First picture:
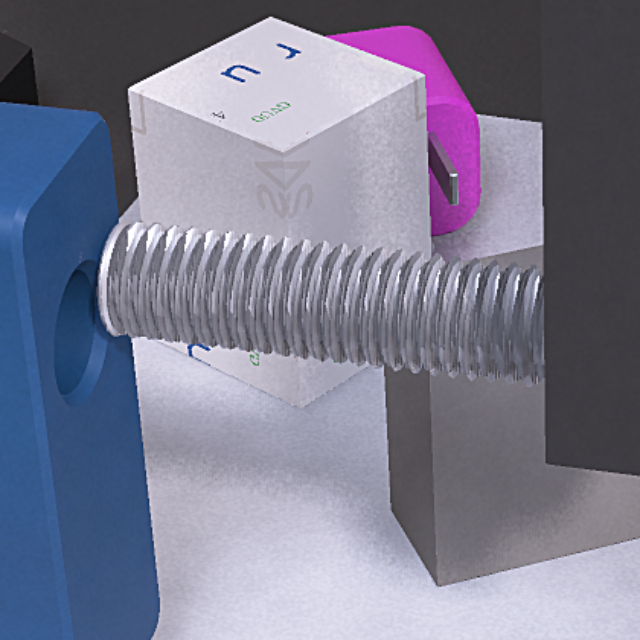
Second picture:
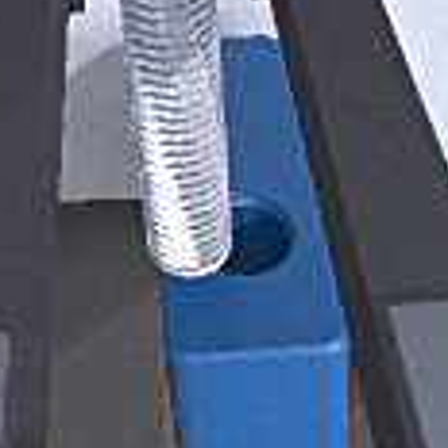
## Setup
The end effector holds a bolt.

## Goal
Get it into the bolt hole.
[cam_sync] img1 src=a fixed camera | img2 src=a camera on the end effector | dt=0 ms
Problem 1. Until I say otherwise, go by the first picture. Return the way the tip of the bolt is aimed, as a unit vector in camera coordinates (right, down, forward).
[-0.97, -0.12, 0.22]
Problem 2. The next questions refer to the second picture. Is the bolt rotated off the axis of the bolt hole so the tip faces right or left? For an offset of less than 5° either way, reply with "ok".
ok
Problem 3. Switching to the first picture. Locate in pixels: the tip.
(117, 277)
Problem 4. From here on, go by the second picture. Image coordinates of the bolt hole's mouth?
(245, 233)
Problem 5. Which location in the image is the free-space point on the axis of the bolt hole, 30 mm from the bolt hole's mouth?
(239, 116)
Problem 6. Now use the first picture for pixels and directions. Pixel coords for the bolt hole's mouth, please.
(82, 333)
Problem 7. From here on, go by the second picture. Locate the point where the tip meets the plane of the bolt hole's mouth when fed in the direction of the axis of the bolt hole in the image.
(190, 248)
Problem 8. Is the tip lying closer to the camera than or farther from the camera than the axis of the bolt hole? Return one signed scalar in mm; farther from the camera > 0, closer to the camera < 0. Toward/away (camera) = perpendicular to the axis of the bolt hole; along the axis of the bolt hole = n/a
-2.9
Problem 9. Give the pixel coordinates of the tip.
(189, 244)
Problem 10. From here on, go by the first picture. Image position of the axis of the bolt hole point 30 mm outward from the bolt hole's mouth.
(301, 360)
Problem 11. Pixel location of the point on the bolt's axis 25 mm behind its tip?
(296, 298)
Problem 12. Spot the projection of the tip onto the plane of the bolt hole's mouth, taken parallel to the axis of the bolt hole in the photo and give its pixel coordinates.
(109, 276)
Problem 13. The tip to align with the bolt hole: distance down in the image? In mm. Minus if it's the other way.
7.9
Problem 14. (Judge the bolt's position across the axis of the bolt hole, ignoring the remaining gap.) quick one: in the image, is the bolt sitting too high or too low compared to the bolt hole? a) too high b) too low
a
